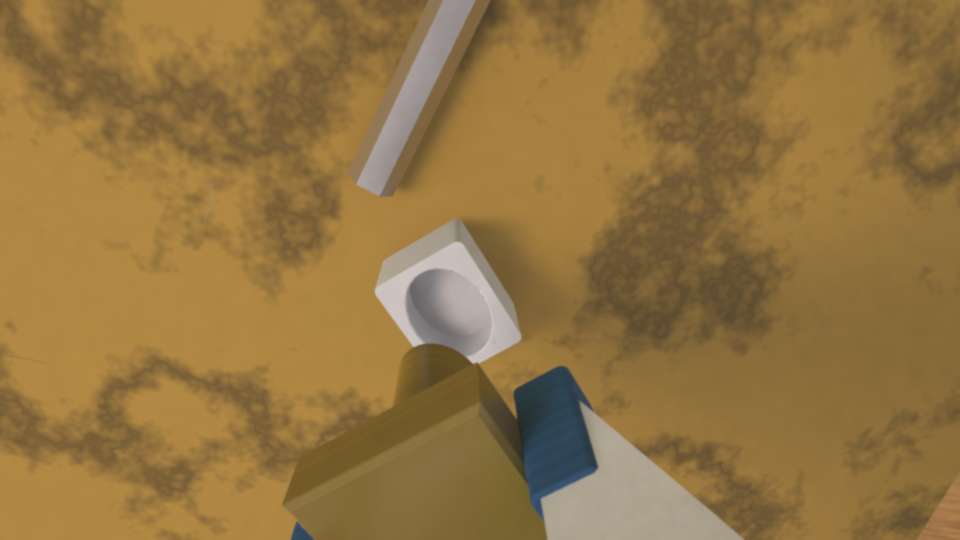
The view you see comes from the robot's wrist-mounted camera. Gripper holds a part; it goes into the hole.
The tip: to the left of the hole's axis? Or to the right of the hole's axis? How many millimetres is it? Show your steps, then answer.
Tip at [444, 388], hole at [449, 315]
Gap along the axis ≈ 32.4 mm
Pushed straight in, it lands at [445, 317]
Its miss has a component of 4.0 px to the left
Scale that way ≈ 3.97 px/mm
Offset = 4.0 / 3.97 = 1.0 mm
=> left, 1.0 mm
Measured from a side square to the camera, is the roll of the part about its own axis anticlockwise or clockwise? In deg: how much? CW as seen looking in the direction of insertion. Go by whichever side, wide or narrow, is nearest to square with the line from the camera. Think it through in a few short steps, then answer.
Across its tip, its midline runs from [413, 405] to [476, 371]
Square to the camera, that would run from [406, 387] to [481, 389]
So it's rolled about 33° anticlockwise
=> anticlockwise, 33 degrees
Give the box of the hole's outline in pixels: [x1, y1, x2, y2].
[406, 269, 491, 357]
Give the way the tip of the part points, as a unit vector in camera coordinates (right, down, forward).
[-0.04, -0.37, 0.93]
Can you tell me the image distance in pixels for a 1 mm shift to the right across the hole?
4.0
